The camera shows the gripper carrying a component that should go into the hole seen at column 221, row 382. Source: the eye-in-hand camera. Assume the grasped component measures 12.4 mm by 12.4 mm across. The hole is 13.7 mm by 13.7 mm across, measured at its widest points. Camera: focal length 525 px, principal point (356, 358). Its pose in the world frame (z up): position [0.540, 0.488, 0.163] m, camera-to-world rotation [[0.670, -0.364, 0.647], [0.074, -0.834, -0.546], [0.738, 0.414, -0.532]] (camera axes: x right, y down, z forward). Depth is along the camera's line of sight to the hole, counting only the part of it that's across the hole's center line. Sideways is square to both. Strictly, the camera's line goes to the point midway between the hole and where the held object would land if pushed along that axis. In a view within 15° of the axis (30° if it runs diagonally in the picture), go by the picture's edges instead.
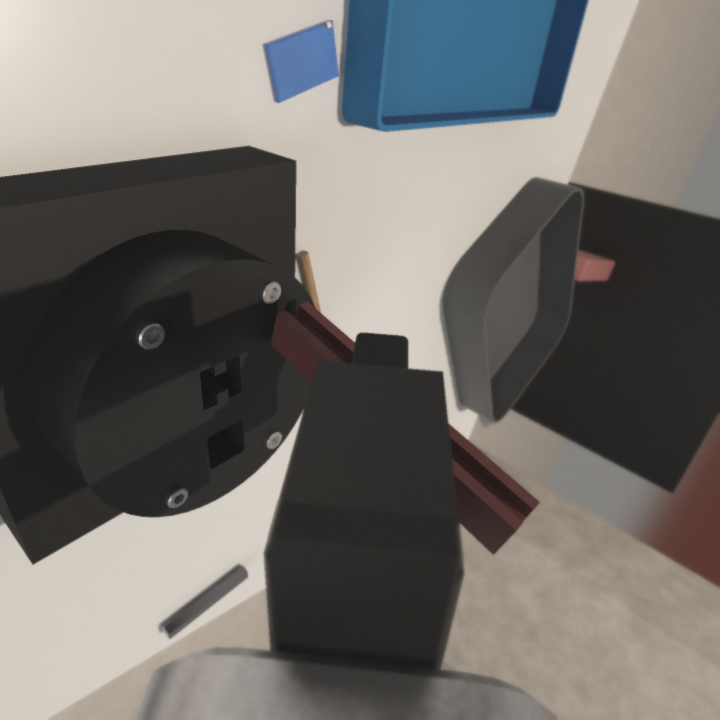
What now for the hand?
Swing the component's back end 10 deg toward the top of the picture and 11 deg toward the viewer, pivoting on its leading end. Move the component 26 mm toward the bottom of the picture and 7 mm toward the viewer. Then slide it straight in.
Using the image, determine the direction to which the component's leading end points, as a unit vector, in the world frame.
[0.00, 0.25, -0.97]
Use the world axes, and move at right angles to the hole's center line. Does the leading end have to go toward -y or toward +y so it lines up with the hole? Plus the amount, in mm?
-y, 13 mm
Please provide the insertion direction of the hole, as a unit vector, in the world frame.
[0.00, 0.00, -1.00]
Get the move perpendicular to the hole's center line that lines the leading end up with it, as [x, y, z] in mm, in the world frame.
[-24.0, -12.7, 0.0]
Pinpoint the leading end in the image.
(289, 322)
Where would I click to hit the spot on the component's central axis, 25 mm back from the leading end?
(344, 373)
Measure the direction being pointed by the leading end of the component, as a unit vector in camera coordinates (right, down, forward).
[-0.70, -0.61, 0.38]
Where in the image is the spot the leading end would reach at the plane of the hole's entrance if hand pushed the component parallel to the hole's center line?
(283, 319)
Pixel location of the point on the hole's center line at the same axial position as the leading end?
(227, 386)
